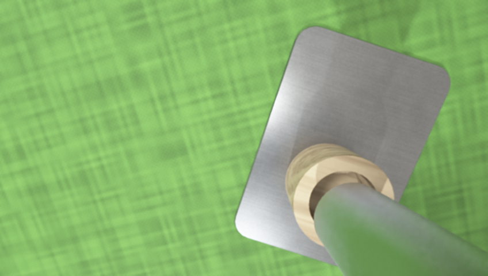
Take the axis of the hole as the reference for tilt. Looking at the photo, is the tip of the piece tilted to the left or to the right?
To the left.

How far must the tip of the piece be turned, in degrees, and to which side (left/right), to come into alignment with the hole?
5 degrees, right

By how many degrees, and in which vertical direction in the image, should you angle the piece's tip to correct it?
2° up

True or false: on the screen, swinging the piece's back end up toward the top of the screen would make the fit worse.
True

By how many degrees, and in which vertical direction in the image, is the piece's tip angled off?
2° down

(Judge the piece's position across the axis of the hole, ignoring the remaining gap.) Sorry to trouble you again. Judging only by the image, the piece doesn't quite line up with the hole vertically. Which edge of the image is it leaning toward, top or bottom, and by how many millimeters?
Bottom, 1 mm

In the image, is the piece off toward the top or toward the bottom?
Bottom

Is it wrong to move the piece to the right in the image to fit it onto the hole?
No

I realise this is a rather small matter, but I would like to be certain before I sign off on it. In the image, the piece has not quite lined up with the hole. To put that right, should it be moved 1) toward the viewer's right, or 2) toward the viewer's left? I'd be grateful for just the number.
1
